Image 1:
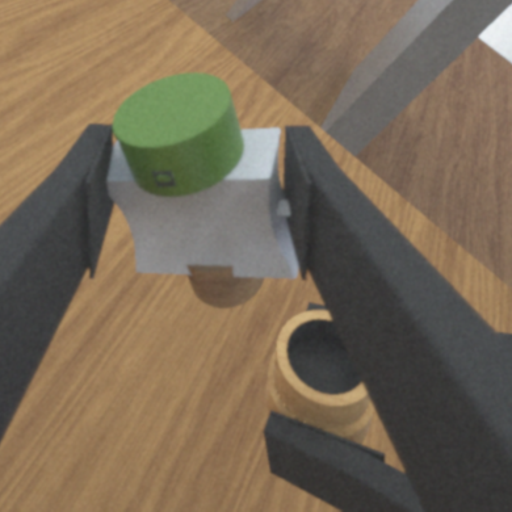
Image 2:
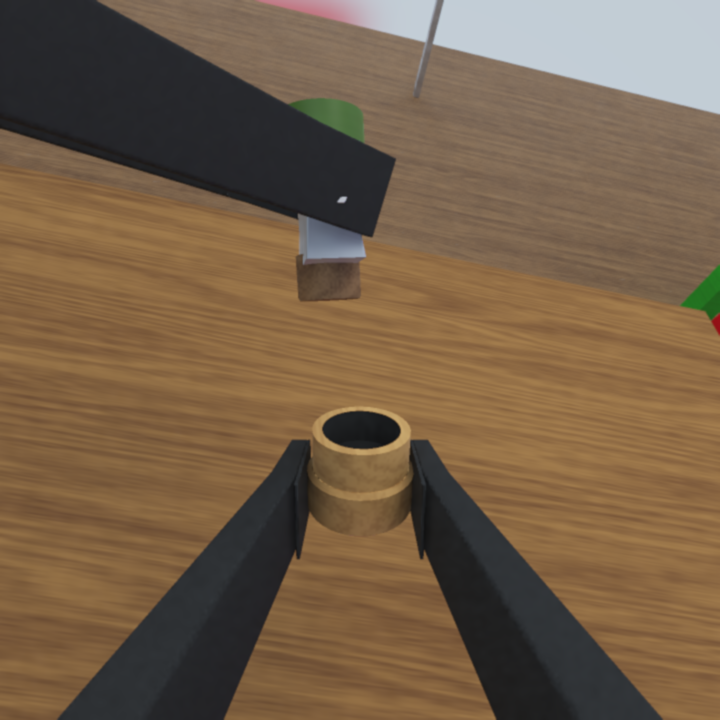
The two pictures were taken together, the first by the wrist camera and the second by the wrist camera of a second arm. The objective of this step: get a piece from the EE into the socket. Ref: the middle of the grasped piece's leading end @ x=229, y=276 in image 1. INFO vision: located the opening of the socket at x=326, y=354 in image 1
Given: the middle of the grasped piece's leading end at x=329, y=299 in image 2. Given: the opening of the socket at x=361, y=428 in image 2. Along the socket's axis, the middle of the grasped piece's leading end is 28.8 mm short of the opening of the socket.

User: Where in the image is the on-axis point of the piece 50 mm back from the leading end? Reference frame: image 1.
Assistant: x=172, y=109
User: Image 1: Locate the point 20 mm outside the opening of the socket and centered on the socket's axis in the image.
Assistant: x=335, y=306
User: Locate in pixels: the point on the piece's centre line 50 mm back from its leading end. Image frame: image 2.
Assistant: x=319, y=121
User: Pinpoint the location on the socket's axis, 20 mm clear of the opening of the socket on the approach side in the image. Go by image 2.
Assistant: x=363, y=357
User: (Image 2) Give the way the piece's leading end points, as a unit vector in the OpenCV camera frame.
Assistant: [0.05, 0.99, 0.10]
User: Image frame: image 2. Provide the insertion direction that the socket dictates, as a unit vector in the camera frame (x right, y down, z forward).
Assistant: [-0.02, 0.94, 0.35]
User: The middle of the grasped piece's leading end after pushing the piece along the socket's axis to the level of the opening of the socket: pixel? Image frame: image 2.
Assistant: x=329, y=389
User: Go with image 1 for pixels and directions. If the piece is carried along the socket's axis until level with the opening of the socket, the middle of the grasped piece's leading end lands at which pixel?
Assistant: x=225, y=348
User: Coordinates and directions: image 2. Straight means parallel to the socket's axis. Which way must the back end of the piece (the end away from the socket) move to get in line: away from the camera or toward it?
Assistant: Toward it
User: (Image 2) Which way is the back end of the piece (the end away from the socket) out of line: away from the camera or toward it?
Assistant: Away from the camera
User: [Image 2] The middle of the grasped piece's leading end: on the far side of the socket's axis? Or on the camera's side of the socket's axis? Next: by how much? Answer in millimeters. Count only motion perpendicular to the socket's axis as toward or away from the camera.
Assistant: Far side, 24.7 mm
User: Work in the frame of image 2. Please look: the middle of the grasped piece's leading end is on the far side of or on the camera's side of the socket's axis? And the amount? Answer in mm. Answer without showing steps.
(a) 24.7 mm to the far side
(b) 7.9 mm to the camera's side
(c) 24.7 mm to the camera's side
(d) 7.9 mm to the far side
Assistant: a
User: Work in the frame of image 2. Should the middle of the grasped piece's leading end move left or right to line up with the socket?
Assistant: Right
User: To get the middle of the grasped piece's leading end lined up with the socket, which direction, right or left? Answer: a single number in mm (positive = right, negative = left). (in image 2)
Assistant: 9.3
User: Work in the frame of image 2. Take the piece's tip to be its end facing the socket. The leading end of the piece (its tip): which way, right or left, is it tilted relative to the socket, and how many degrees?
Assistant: Right, 4°
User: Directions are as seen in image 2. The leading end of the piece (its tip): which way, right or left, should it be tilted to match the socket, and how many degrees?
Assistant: Left, 4°
